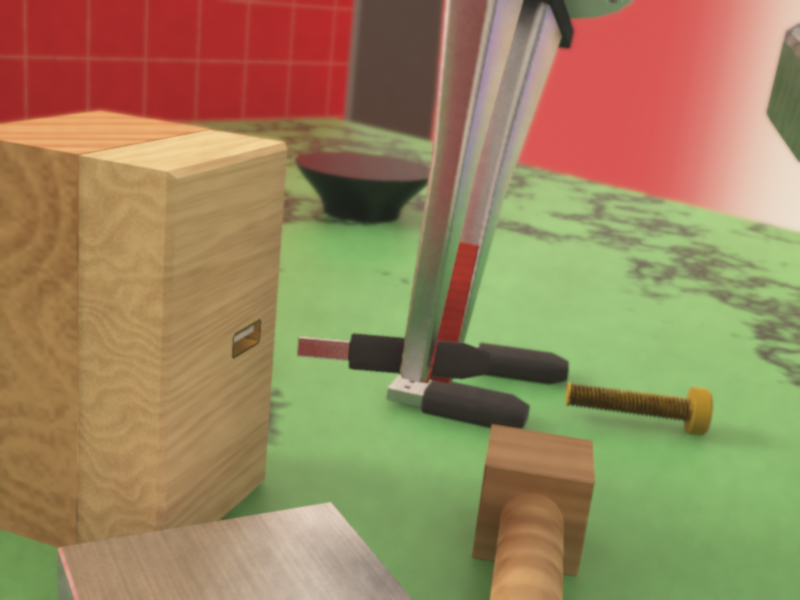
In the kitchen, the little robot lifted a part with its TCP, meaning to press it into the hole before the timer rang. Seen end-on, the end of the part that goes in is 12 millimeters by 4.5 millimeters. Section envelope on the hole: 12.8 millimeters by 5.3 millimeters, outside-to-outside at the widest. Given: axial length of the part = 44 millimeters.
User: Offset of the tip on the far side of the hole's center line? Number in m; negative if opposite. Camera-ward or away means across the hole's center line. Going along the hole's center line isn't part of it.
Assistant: 0.0034

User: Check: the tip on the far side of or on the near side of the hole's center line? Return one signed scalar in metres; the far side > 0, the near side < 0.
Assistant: 0.0034

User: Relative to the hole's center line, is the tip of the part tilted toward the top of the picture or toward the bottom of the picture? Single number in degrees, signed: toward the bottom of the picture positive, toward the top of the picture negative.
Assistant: 8.1

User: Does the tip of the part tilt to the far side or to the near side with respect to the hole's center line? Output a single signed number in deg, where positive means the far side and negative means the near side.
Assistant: -17.8

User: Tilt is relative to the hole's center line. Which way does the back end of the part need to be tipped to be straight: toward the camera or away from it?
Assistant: The back end needs to be tipped toward the camera.

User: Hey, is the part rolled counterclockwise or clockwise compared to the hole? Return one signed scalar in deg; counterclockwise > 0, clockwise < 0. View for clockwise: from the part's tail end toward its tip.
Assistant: -19.9

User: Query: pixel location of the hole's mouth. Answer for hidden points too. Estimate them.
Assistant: [246, 338]

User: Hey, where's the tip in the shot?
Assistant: [299, 346]

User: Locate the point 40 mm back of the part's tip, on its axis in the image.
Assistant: [468, 361]

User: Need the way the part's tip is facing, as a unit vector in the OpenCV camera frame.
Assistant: [-1.00, -0.09, -0.02]

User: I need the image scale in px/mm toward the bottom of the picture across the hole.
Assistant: 4.3

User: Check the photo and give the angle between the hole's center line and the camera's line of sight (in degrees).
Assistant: 64.5 degrees

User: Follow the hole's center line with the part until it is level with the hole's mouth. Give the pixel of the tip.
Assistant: [253, 335]
